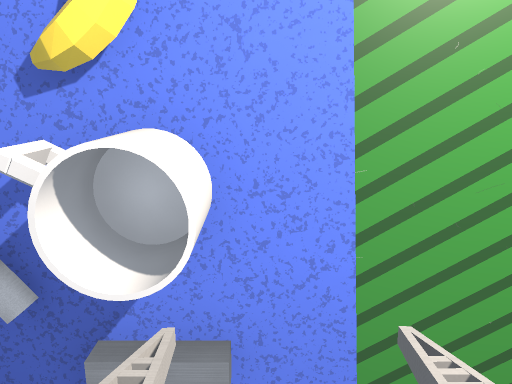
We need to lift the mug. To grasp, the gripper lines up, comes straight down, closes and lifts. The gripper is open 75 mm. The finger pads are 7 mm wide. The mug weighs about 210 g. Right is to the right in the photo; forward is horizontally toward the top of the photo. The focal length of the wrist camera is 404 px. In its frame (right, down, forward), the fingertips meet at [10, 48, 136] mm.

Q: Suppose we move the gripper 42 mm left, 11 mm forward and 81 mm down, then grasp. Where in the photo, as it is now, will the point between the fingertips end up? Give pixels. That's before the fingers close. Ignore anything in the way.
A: [196, 229]

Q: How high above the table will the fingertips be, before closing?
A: 66 mm

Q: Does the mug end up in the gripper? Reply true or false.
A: true

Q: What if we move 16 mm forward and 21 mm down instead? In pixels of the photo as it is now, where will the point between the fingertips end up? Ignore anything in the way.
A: [283, 265]

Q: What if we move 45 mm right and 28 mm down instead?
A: [392, 295]

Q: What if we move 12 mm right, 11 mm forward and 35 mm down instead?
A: [310, 264]
